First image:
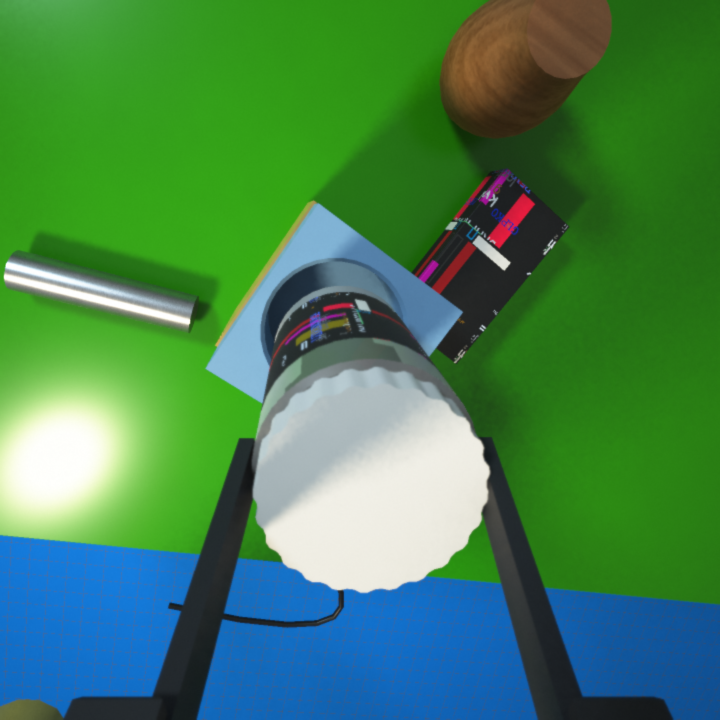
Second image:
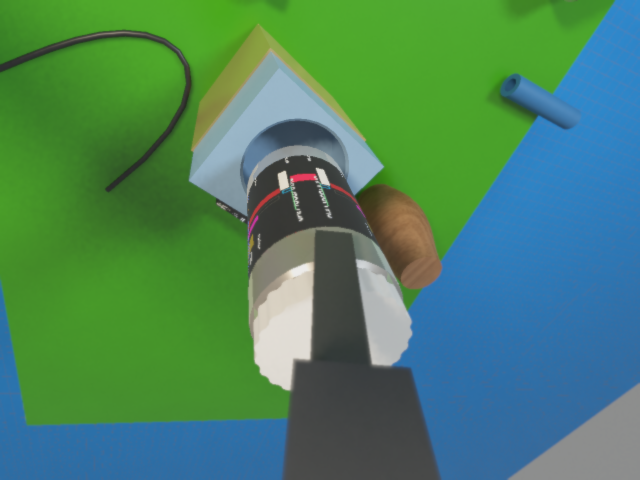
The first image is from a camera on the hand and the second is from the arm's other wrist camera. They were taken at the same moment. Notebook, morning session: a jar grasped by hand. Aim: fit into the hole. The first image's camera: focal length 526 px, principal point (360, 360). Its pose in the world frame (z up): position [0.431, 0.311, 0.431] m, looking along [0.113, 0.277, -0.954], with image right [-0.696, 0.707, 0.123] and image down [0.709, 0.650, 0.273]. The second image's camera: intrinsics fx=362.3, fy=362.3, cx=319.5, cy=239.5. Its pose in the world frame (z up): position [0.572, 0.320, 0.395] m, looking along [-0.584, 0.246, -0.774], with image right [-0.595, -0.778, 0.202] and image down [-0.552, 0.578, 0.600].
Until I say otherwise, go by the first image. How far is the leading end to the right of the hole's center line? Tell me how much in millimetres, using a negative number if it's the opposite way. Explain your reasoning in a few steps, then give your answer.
Leading end at (341, 351), hole at (335, 333)
Gap along the axis ≈ 23.8 mm
Pushed straight in, it lands at (337, 339)
Its miss has a component of 1.6 px right
Scale that way ≈ 1.95 px/mm
Offset = 1.6 / 1.95 = 0.8 mm
Answer: +0.8
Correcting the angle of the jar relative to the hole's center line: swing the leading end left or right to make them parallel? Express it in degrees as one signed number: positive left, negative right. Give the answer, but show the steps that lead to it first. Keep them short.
Leading end at (341, 351)
50 mm back along its center line: (350, 389)
If it were straight, that would be at (353, 384)
The difference has a component of 3.1 px left
At about 2.62 px/mm, that's 3.1 / 2.62 = 1.2 mm
Its tail end leans asin(1.2 / 50) = 1° that way, so its leading end points right
Answer: +1
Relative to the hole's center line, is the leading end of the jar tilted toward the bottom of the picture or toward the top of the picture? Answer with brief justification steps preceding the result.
Leading end at (341, 351)
50 mm back along its center line: (350, 389)
If it were straight, that would be at (353, 384)
The difference has a component of 4.7 px toward the bottom of the picture
At about 2.49 px/mm, that's 4.7 / 2.49 = 1.9 mm
Its tail end leans asin(1.9 / 50) = 2° that way, so its leading end points toward the top of the picture
Answer: up
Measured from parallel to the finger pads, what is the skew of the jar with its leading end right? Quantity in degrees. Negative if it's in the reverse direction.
-6
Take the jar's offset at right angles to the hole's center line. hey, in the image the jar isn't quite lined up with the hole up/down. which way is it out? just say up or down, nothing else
down
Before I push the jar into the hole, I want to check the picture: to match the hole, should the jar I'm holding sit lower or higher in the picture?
higher
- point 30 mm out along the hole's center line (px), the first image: (340, 347)
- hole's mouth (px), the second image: (296, 173)
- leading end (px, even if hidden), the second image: (296, 191)
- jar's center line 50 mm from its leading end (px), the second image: (307, 235)
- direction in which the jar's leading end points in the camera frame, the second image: [-0.17, -0.58, 0.80]
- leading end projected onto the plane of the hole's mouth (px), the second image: (291, 174)
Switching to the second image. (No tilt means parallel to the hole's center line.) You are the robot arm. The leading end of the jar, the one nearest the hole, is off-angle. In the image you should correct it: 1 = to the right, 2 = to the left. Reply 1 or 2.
2
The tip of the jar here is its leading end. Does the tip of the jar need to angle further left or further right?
Further left
